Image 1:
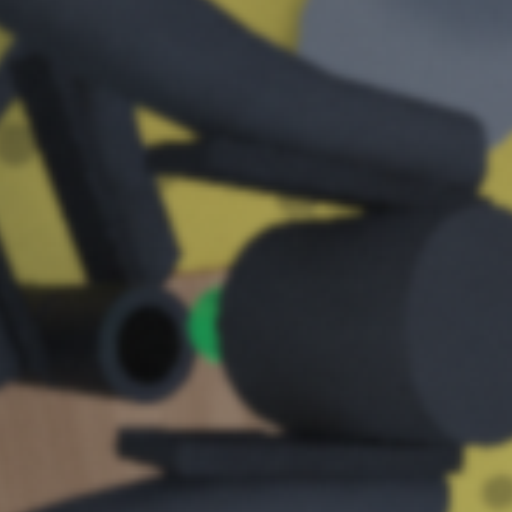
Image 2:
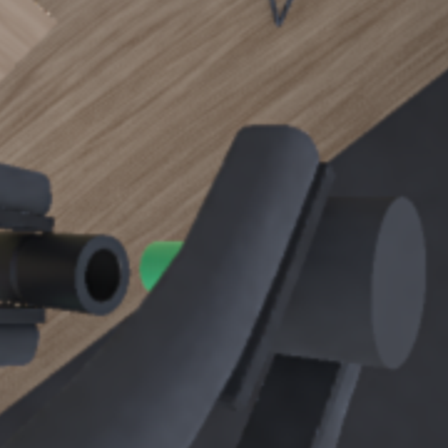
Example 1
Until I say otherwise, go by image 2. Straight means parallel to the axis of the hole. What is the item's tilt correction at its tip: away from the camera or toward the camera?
The tip needs 2° toward the camera.

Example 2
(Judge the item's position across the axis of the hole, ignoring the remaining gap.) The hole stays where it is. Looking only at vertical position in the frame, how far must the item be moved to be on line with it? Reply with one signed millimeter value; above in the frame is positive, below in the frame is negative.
-1.8 mm

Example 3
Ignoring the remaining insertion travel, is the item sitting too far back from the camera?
No.

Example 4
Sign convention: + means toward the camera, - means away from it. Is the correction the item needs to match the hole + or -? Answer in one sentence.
The correction is -.

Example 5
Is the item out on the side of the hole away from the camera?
No
